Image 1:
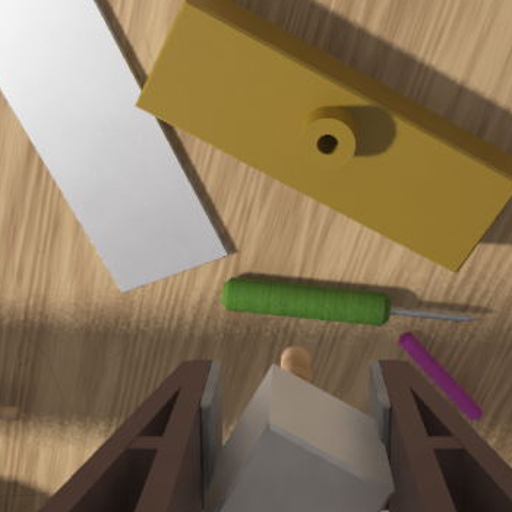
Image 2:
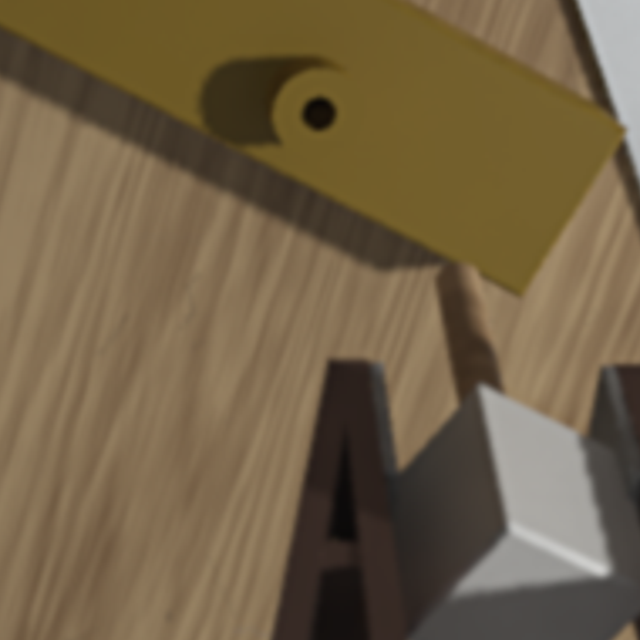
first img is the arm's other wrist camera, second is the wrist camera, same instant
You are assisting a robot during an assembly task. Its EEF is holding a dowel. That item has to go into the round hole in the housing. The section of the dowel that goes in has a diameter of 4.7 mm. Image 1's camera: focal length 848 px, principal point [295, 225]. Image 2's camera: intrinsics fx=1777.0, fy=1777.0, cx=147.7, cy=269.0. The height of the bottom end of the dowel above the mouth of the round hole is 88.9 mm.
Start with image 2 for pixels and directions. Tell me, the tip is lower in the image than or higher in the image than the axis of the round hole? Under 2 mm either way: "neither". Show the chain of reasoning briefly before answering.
Tip at [456, 280], round hole at [319, 113]
Gap along the axis ≈ 88.9 mm
Pushed straight in, it lands at [326, 91]
Its miss has a component of 22.1 px up in the image
Scale that way ≈ 6.36 px/mm
Offset = 22.1 / 6.36 = 3.5 mm
So: higher
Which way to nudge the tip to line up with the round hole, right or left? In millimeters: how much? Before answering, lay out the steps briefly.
Tip at [456, 280], round hole at [319, 113]
Gap along the axis ≈ 88.9 mm
Pushed straight in, it lands at [326, 91]
Its miss has a component of 6.3 px right
Scale that way ≈ 6.46 px/mm
Offset = 6.3 / 6.46 = 1.0 mm
So: left, 1.0 mm
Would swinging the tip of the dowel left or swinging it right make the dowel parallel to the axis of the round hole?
left
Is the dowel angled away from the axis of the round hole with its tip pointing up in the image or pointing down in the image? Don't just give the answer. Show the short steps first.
Tip at [456, 280]
30 mm back along its center line: [495, 467]
If it were straight, that would be at [531, 389]
The difference has a component of 82.9 px down in the image
At about 10.11 px/mm, that's 82.9 / 10.11 = 8.2 mm
Its back end leans asin(8.2 / 30) = 16° that way, so its tip points up in the image
So: up
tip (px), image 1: [295, 359]
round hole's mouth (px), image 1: [327, 144]
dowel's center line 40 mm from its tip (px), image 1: [295, 475]
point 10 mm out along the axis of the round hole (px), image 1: [325, 159]
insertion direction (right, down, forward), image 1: [0.08, -0.45, 0.89]
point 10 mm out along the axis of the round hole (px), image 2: [329, 129]
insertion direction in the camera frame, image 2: [-0.06, -0.32, 0.95]
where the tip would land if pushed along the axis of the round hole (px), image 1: [323, 157]
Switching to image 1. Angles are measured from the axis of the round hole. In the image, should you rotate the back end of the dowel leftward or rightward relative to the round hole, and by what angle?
Leftward, 3°
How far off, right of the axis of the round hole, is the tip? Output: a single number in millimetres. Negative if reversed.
-0.6
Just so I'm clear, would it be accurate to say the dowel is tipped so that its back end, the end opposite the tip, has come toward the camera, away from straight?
Yes
